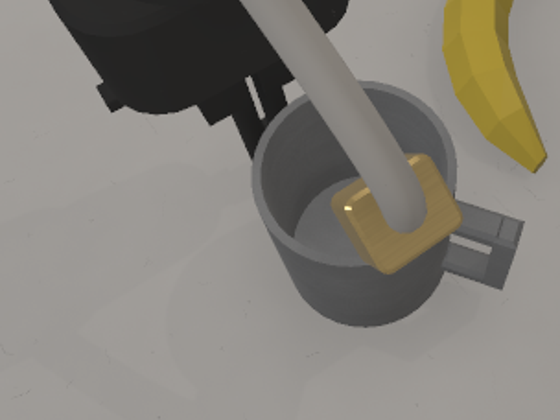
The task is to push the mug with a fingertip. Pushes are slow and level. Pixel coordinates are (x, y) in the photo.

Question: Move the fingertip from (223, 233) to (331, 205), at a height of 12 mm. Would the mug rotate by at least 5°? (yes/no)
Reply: yes
